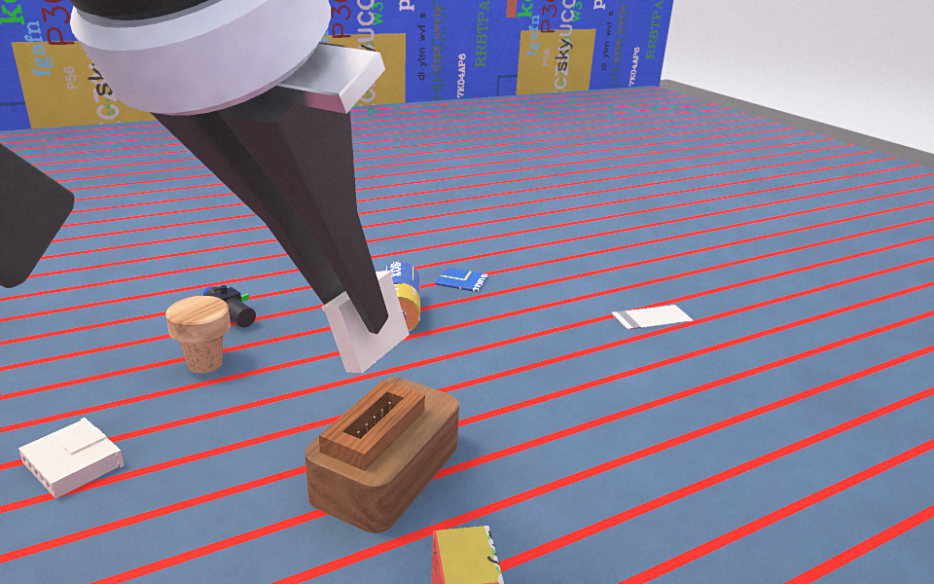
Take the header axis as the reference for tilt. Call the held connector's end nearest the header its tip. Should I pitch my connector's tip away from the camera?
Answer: Yes.
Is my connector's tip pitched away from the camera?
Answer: No.
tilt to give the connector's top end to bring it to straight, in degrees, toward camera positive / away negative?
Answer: +9°
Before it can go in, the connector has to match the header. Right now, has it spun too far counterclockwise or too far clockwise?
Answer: clockwise
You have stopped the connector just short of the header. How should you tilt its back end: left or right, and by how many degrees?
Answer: Right, 16°
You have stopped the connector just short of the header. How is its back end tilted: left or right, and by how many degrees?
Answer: Left, 16°
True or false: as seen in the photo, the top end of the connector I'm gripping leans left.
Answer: True
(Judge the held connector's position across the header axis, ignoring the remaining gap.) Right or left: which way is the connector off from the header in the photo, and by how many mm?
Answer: Right, 2.3 mm
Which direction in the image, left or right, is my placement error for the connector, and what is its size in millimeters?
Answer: Right, 2.3 mm
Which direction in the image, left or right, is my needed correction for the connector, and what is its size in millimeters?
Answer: Left, 2.3 mm
